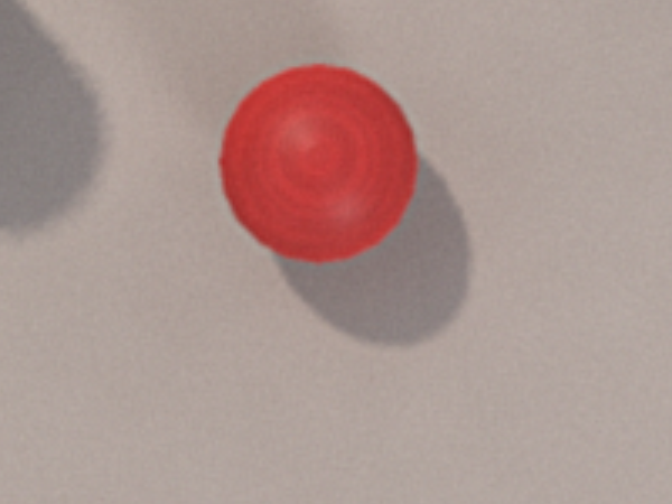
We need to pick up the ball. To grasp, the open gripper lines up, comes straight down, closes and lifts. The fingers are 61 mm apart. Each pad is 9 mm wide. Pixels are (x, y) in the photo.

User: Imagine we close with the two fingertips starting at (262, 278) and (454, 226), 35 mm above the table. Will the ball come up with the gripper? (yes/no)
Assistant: no
